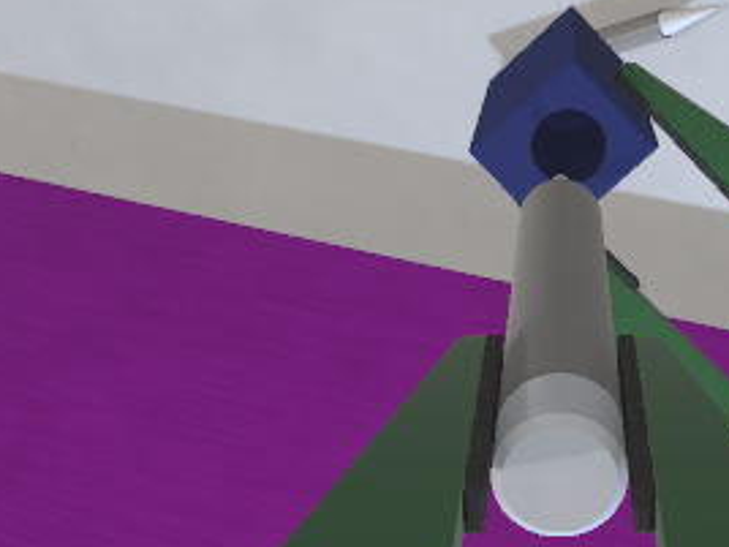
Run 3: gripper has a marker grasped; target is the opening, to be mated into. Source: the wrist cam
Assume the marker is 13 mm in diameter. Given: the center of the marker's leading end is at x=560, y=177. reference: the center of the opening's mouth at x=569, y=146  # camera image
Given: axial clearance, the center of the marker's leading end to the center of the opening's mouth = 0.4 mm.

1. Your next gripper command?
Shift the marker 1.5 mm right and 5.4 mm up in the image. Then guide it straight in.
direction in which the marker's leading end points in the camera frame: [-0.02, -0.31, 0.95]
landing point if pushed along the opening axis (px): x=560, y=176
